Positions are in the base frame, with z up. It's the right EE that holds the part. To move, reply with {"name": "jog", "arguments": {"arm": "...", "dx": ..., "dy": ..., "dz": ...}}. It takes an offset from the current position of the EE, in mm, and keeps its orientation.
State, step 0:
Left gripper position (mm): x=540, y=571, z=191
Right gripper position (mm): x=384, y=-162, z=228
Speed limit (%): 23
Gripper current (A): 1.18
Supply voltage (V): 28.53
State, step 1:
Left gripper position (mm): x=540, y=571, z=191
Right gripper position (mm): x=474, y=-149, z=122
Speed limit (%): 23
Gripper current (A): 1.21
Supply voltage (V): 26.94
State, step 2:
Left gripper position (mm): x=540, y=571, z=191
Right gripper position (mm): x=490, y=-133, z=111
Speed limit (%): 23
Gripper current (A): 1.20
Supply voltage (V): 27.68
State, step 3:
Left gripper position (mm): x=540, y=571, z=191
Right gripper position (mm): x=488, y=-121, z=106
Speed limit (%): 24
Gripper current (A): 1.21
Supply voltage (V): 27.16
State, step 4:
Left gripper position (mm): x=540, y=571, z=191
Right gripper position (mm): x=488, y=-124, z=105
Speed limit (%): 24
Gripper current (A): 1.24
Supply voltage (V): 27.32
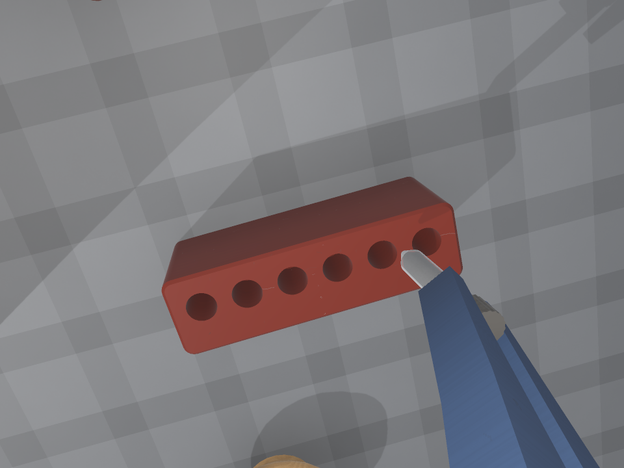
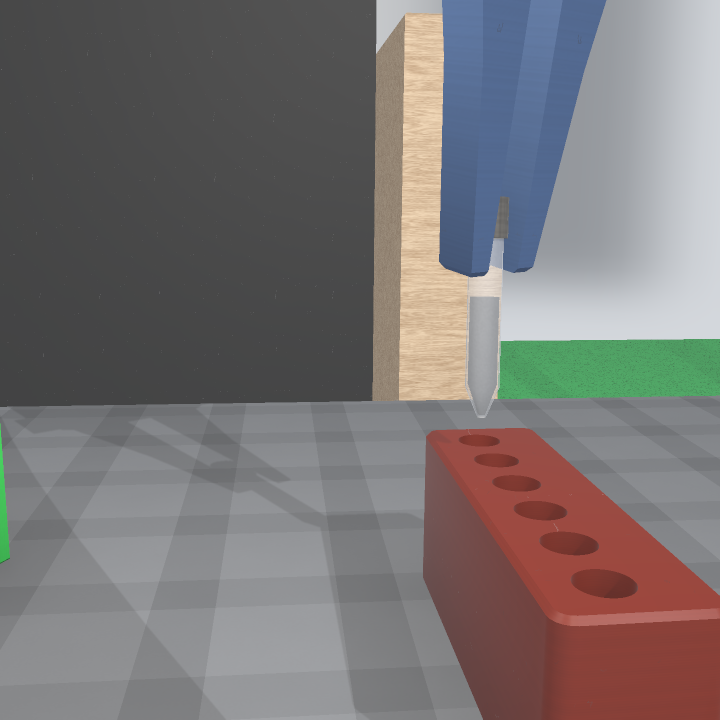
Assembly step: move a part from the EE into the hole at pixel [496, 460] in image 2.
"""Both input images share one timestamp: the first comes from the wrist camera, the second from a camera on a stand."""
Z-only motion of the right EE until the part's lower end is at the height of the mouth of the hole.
{"name": "jog", "arguments": {"arm": "right", "dx": 0, "dy": 0, "dz": -11}}

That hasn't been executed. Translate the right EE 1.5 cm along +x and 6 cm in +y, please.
{"name": "jog", "arguments": {"arm": "right", "dx": 15, "dy": 60, "dz": 0}}

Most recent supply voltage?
27.32 V
